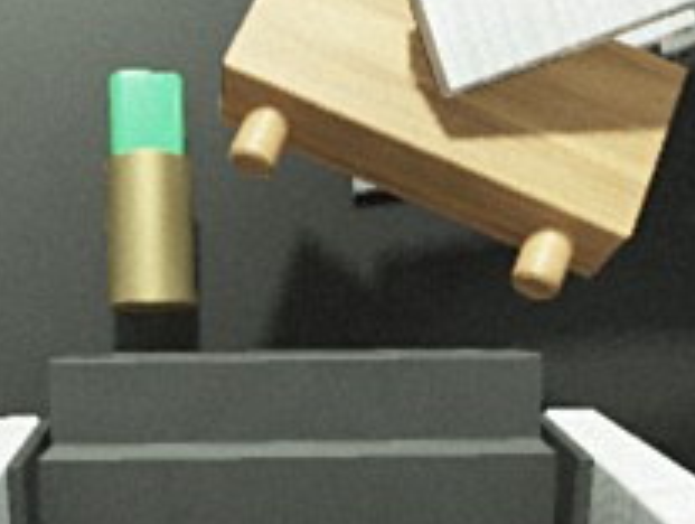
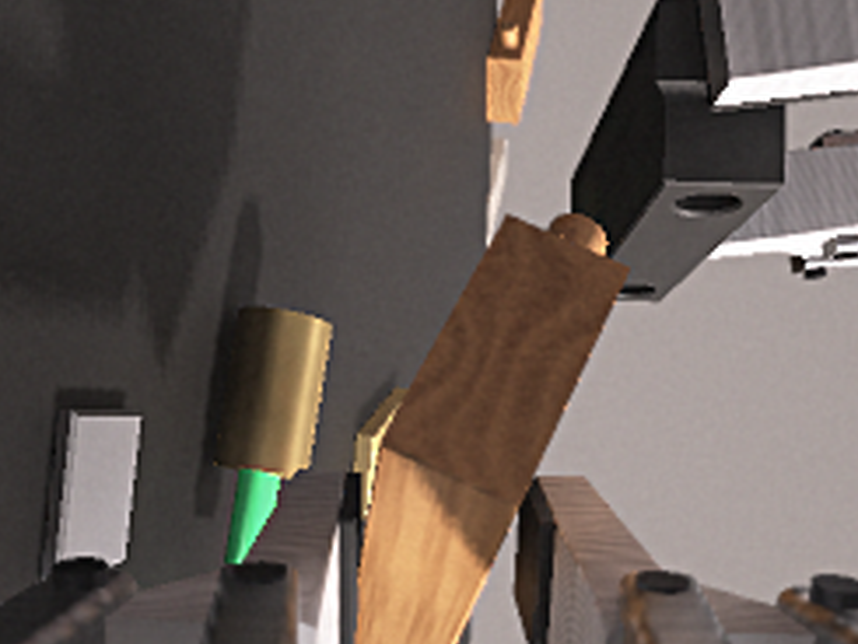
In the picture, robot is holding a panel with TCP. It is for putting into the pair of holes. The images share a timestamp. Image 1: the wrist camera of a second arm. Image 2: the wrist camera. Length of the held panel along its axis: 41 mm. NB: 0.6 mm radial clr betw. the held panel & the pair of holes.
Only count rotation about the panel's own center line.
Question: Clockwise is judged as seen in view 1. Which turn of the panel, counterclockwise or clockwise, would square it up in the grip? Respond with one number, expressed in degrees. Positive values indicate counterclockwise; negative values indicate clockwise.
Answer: -5.6
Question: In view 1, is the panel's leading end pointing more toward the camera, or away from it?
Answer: toward
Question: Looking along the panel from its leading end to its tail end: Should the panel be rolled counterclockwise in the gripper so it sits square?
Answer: no
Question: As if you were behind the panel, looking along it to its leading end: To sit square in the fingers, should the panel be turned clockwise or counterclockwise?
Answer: counterclockwise
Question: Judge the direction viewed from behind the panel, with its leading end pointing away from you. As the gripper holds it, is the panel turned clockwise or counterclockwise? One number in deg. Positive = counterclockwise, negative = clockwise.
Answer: -5.6
